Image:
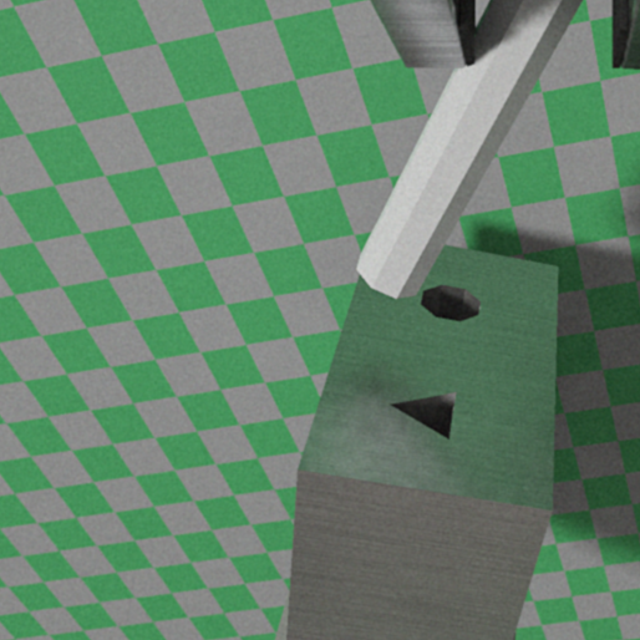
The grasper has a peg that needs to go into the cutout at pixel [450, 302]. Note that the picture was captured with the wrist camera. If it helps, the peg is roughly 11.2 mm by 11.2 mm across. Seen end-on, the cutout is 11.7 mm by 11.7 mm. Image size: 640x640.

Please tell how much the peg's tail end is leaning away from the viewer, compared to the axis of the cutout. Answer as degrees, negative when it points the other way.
-1.3

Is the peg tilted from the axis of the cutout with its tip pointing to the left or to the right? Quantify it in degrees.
17.2 deg left

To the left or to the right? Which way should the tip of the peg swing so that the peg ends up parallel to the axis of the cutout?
right

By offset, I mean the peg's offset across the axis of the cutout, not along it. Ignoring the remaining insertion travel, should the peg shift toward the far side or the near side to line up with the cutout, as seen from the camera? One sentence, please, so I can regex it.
It should shift toward the far side.

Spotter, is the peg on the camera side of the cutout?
Yes

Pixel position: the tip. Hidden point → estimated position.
(388, 275)

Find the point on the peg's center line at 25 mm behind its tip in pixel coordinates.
(448, 161)

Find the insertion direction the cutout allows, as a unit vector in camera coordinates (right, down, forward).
[-0.21, 0.75, 0.62]

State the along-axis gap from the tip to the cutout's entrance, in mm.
14.1

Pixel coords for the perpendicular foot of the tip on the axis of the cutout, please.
(461, 242)

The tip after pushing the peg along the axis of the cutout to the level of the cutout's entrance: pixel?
(380, 338)
